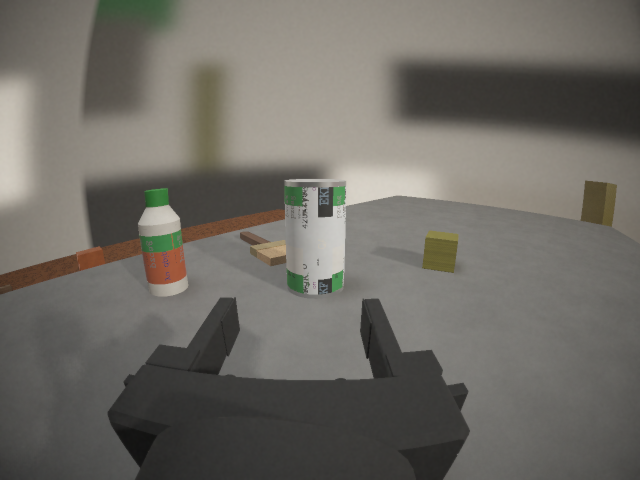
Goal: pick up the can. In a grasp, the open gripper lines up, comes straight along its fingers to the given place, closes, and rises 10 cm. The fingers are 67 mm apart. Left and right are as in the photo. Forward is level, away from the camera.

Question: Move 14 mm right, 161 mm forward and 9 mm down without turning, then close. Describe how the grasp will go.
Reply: A finger hits the can on the way in.

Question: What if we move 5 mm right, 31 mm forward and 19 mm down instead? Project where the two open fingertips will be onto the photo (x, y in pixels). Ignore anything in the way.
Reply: (259, 315) and (360, 316)

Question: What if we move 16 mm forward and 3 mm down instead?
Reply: (245, 304) and (357, 305)

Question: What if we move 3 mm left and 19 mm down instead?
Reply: (236, 341) and (353, 343)

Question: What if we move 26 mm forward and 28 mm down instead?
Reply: (252, 331) and (353, 332)
